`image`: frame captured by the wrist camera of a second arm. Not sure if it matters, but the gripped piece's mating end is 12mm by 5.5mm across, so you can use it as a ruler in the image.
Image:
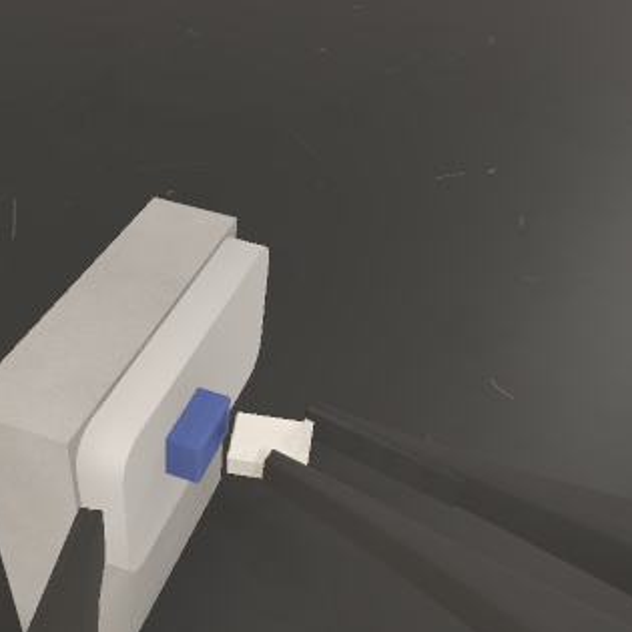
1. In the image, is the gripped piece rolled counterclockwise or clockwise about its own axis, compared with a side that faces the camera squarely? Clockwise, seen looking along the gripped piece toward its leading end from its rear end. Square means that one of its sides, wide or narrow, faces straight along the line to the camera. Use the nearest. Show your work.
Across its leading end, its midline runs from (226, 465) to (236, 419)
Square to the camera, that would run from (227, 470) to (236, 413)
So it's rolled about 35° clockwise
Final answer: Clockwise
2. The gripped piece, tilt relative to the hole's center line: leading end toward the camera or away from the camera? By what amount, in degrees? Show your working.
If it were straight, the gripped piece would be seen about 78° from end-on
It's seen about 85° from end-on
Its rear end leans 85 - 78 = 7° away from the camera, so its leading end points toward the camera
Final answer: Toward, 7°
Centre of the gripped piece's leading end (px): (231, 442)
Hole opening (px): (215, 440)
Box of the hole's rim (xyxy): [203, 410, 226, 470]
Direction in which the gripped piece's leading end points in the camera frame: [-0.98, -0.15, 0.10]
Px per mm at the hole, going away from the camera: 1.1
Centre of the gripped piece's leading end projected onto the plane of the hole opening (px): (214, 436)
